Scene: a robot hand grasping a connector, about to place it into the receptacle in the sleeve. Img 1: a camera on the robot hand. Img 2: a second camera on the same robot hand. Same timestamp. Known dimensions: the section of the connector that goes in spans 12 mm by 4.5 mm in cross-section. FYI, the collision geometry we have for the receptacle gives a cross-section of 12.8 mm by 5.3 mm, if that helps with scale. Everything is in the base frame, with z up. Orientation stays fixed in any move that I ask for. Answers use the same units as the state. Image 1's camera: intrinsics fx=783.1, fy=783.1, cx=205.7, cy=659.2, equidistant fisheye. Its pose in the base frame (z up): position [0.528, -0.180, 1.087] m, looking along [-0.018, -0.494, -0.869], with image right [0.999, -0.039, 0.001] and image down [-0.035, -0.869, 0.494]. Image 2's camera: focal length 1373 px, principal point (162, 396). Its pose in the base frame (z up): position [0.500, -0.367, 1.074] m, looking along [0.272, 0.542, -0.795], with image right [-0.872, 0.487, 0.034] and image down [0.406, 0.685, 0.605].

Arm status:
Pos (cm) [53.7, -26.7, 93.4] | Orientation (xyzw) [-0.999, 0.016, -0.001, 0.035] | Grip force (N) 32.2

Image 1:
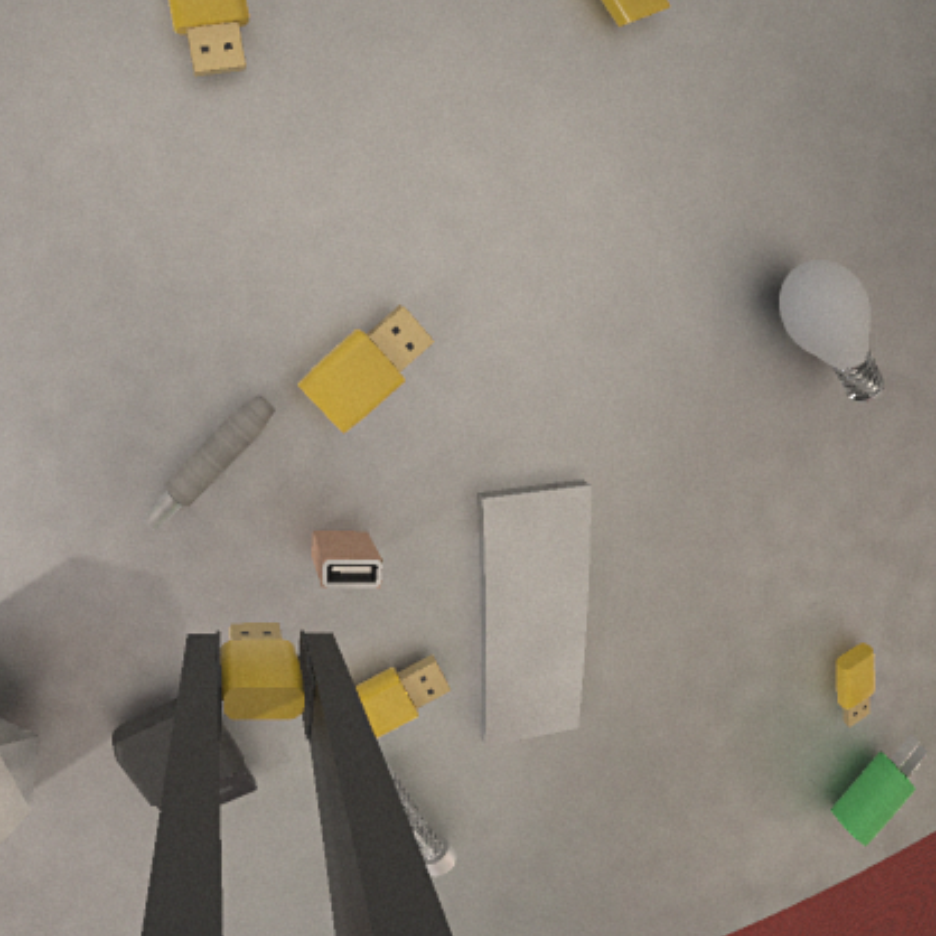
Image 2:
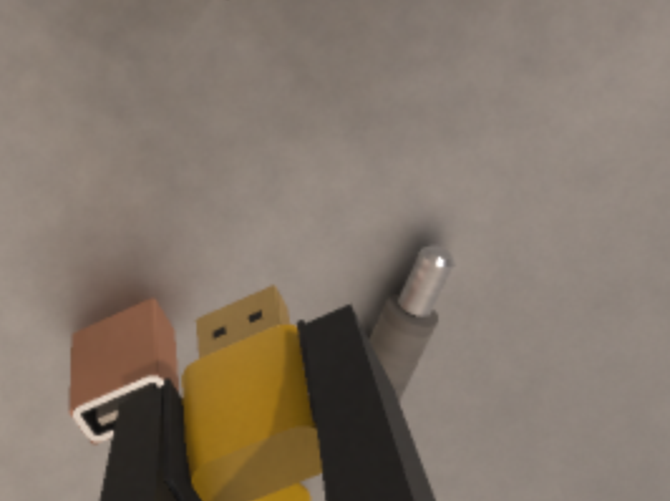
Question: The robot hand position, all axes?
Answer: [53.7, -26.7, 93.4]

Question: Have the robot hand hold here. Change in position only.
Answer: [0.0, 0.0, 0.0]

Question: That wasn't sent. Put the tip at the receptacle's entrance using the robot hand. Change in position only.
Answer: [2.5, 1.1, -0.7]
